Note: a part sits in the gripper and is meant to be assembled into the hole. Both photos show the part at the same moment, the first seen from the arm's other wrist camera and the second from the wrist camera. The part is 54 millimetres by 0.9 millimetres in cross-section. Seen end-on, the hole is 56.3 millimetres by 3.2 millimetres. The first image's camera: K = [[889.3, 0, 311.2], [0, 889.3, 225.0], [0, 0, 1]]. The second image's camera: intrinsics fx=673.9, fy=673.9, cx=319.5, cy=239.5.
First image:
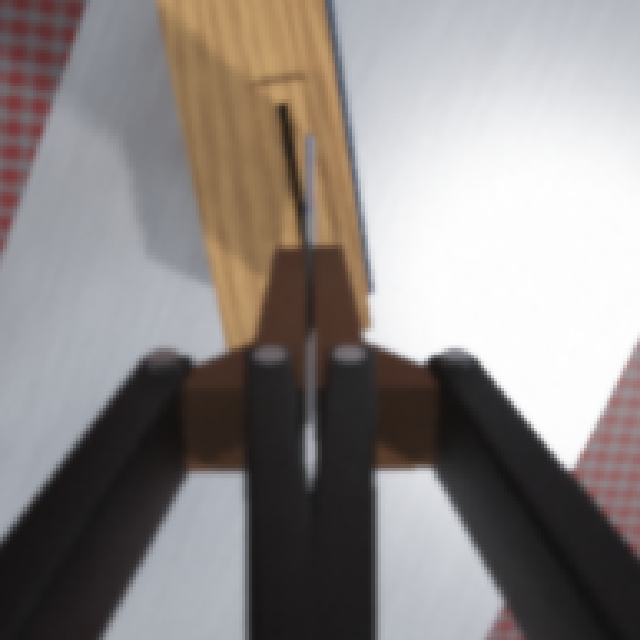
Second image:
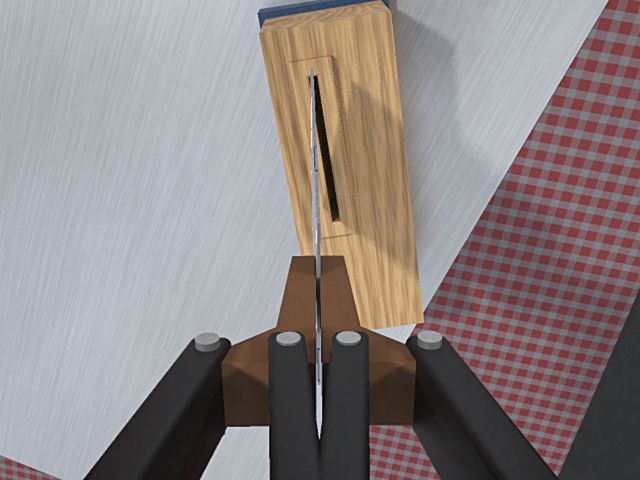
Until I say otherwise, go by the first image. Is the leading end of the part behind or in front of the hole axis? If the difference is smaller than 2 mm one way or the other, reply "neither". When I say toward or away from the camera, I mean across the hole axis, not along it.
behind
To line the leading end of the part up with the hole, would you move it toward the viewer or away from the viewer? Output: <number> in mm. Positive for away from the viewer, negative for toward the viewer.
-7.4
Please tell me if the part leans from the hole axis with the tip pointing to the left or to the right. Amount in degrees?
1° right
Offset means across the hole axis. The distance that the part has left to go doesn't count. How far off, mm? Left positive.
-4.8 mm
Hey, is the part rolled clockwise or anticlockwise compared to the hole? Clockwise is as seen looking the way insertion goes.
clockwise
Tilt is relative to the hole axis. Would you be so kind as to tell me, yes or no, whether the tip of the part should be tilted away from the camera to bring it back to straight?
No
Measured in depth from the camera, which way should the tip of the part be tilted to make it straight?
Toward the camera
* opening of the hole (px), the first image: (298, 199)
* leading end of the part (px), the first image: (314, 235)
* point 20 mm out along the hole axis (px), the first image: (297, 218)
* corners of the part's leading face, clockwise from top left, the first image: (312, 143), (315, 143), (316, 325), (313, 325)
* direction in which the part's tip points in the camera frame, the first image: [0.02, -0.09, 1.00]
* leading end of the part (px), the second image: (312, 141)
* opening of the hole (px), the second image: (325, 153)
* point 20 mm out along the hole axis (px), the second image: (326, 171)
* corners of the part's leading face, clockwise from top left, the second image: (310, 71), (313, 71), (314, 203), (311, 203)
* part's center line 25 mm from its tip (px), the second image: (313, 180)
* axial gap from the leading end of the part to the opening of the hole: 10.4 mm
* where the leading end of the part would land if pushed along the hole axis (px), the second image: (312, 133)
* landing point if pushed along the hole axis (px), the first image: (314, 224)
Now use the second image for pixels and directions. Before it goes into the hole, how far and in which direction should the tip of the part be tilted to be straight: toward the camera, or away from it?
12° away from the camera
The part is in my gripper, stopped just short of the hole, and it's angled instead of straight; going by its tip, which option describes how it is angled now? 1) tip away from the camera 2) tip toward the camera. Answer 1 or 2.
2
